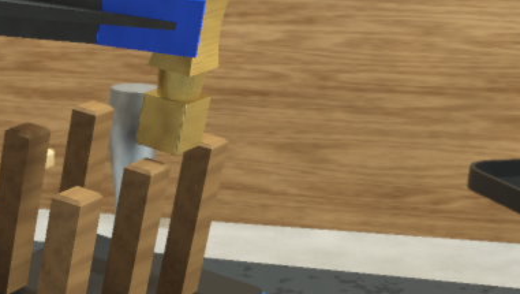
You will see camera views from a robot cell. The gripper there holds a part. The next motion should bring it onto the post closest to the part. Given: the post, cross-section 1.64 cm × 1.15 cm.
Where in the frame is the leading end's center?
(168, 143)
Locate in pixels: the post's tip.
(148, 163)
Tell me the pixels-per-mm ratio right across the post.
2.7
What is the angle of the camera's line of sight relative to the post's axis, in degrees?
74 degrees
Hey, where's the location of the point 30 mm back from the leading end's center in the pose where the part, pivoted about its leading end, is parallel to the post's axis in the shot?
(183, 66)
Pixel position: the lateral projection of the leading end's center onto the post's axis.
(150, 151)
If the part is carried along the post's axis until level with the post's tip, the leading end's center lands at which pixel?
(165, 156)
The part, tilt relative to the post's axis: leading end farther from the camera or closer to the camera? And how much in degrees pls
0 degrees
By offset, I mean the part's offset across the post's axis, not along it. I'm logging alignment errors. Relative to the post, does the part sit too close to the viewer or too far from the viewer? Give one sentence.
It sits too far from the viewer.
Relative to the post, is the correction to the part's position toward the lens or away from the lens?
Toward the lens
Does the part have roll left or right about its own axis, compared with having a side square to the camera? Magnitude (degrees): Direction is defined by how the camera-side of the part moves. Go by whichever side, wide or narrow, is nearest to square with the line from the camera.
left, 23 degrees
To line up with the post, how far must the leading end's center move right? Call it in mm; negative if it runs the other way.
-6.1
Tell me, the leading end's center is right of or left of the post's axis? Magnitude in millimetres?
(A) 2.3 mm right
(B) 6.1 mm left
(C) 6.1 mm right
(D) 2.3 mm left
C
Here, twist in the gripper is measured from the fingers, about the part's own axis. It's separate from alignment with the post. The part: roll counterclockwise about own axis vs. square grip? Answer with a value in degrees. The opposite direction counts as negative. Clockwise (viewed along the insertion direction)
-25
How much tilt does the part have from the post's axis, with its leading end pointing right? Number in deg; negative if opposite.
0
